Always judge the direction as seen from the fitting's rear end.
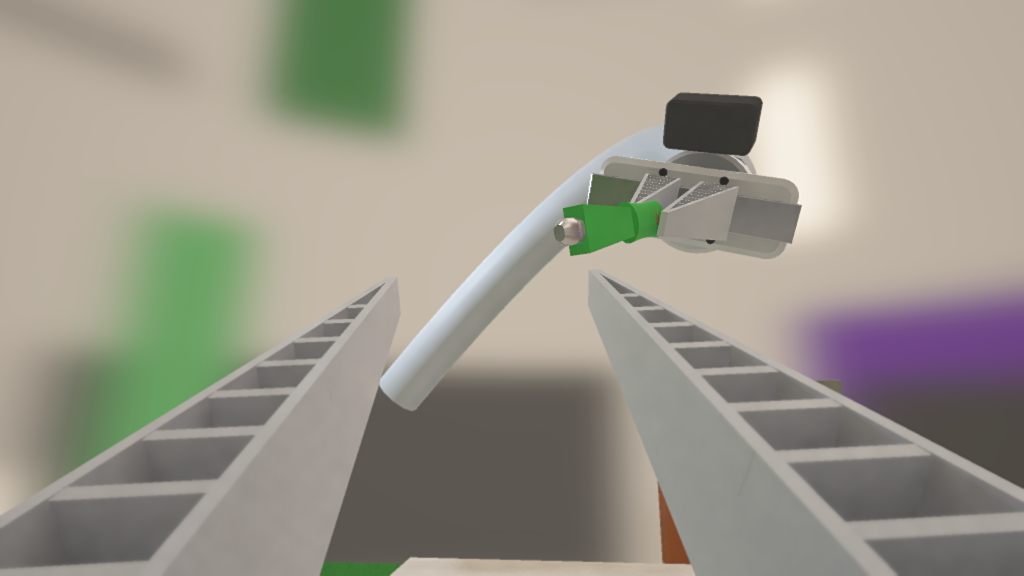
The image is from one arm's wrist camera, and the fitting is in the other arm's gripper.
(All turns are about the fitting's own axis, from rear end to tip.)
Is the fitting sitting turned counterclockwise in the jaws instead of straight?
No

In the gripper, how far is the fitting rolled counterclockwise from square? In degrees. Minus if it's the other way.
-20.3
